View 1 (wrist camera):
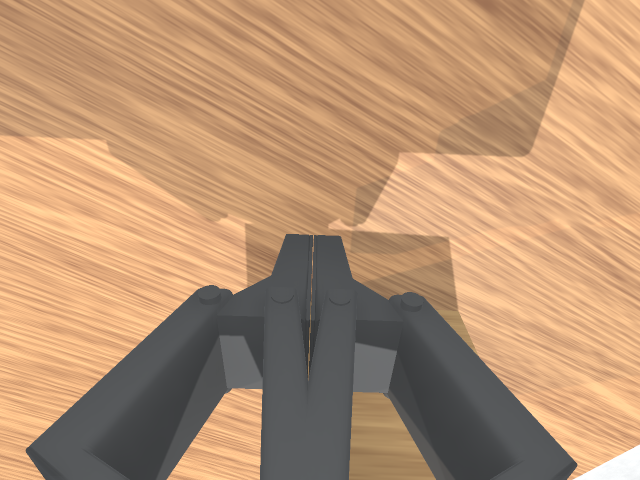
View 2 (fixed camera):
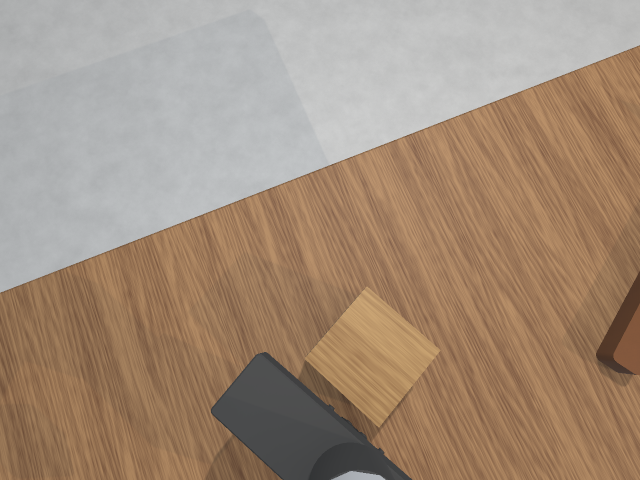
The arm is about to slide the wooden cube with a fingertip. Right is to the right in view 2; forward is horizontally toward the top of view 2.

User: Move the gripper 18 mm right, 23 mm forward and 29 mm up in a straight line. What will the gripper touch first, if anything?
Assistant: The wooden cube
